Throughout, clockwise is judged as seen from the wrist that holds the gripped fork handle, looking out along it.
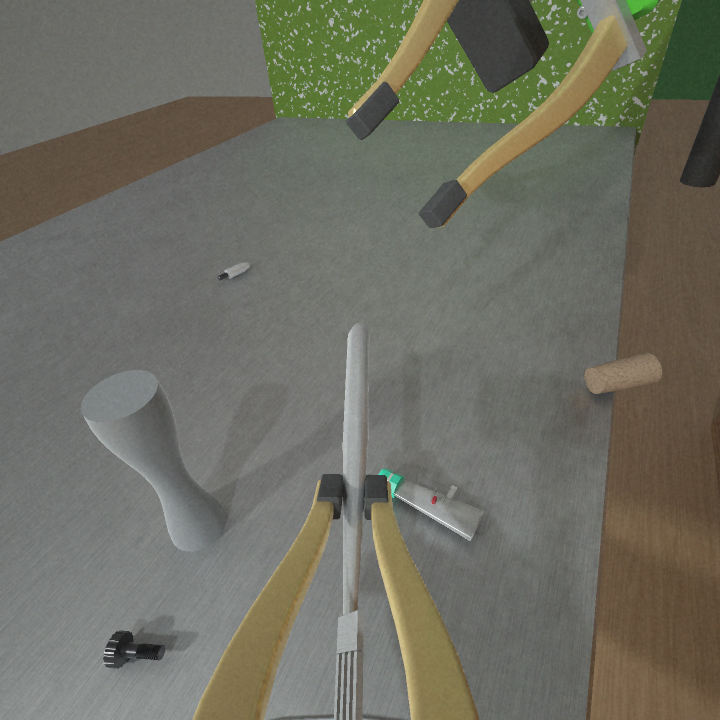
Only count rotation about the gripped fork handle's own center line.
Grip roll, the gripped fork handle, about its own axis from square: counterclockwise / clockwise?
clockwise
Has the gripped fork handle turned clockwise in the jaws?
yes
